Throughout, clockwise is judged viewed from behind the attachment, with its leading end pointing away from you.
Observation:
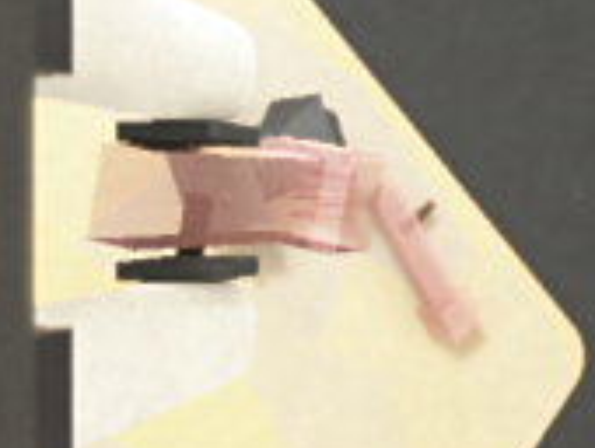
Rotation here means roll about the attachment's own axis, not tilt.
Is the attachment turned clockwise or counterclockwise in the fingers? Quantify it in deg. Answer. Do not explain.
12° clockwise
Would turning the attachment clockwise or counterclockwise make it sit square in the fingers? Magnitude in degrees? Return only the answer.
12° counterclockwise
